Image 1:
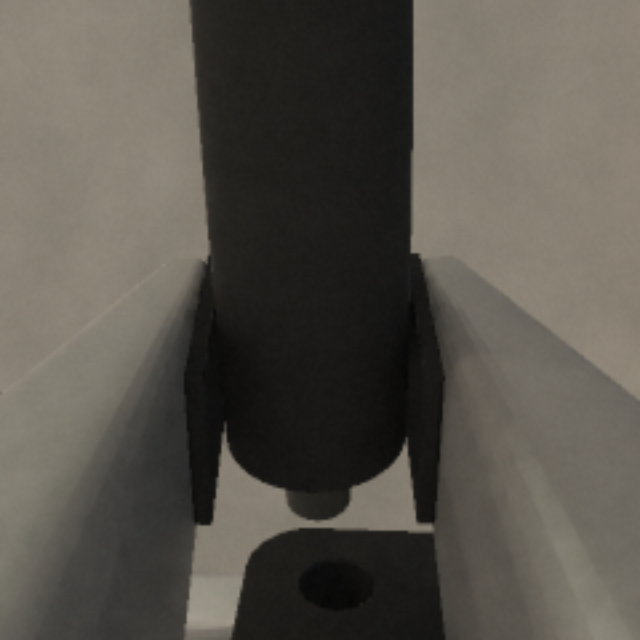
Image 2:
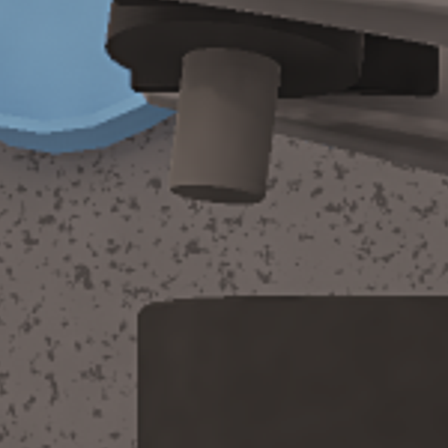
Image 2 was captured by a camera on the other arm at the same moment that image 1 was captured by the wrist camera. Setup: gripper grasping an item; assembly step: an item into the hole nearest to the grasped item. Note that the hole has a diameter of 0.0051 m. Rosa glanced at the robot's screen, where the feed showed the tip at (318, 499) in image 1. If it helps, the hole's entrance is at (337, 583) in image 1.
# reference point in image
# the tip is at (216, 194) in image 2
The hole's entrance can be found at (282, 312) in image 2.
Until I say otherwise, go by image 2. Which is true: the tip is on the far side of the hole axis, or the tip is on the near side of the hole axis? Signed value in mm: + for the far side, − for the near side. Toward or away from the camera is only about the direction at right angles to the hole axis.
-1.4

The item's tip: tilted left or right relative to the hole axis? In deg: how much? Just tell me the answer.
Left, 6°
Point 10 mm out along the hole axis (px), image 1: (339, 470)
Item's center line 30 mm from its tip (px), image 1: (305, 99)
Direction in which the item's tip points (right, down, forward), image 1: [0.04, 0.88, 0.47]
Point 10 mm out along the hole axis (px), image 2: (282, 102)
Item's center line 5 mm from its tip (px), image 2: (229, 89)
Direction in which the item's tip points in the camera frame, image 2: [-0.10, 0.99, -0.04]
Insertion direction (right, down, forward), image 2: [0.01, 1.00, -0.05]
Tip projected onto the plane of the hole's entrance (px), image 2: (216, 309)
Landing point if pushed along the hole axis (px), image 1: (318, 555)

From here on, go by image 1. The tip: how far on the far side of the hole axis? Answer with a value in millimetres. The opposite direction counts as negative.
3.1

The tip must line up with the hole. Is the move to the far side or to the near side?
Near side
